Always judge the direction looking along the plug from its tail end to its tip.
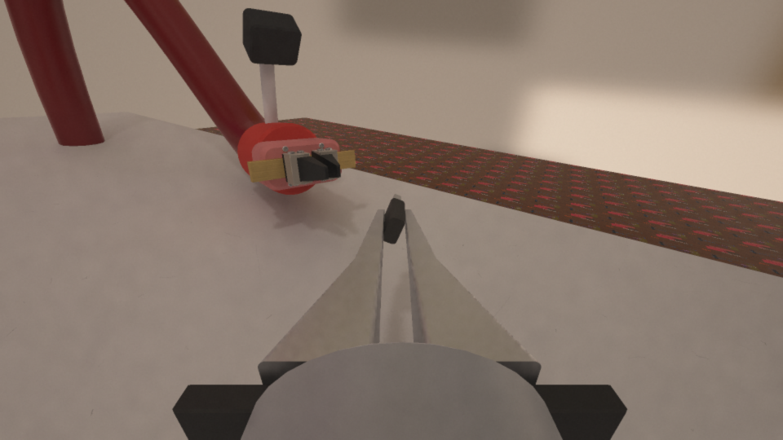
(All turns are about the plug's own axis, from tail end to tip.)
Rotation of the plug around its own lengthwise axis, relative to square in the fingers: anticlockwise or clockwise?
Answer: clockwise
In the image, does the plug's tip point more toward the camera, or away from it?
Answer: away
